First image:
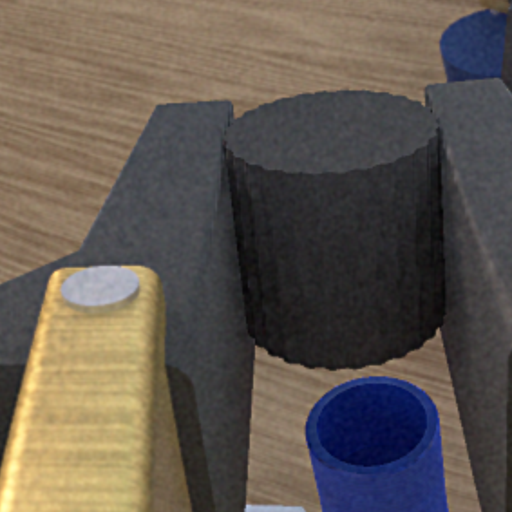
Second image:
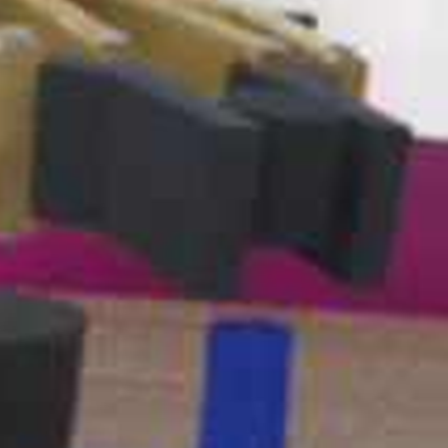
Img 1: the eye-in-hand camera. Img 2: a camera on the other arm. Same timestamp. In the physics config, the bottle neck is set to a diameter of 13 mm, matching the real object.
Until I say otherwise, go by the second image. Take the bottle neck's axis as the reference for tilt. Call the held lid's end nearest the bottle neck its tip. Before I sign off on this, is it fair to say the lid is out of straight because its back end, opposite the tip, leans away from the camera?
No

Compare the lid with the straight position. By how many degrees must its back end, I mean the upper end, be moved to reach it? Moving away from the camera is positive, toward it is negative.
+12.0°

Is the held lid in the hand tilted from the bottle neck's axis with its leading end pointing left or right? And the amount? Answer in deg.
Left, 3.6 degrees

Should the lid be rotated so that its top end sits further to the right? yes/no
no

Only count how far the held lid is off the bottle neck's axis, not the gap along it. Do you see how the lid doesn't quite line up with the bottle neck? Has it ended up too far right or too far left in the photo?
It's ended up too far right.

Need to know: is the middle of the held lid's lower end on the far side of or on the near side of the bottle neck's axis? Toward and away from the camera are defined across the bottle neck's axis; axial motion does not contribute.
Near side

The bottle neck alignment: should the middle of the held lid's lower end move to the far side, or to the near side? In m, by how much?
Far side, 0.001 m
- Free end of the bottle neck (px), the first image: (371, 423)
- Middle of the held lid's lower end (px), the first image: (345, 313)
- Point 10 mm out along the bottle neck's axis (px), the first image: (361, 355)
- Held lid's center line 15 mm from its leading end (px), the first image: (333, 161)
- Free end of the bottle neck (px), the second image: (250, 325)
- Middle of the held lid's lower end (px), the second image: (267, 229)
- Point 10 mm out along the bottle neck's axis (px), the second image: (255, 257)
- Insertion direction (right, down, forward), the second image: [-0.08, 0.98, 0.21]
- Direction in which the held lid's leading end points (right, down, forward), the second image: [-0.14, 0.90, 0.41]
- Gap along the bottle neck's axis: 0.014 m
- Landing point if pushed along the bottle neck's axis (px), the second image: (260, 327)
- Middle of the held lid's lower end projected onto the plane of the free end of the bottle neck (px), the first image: (362, 413)
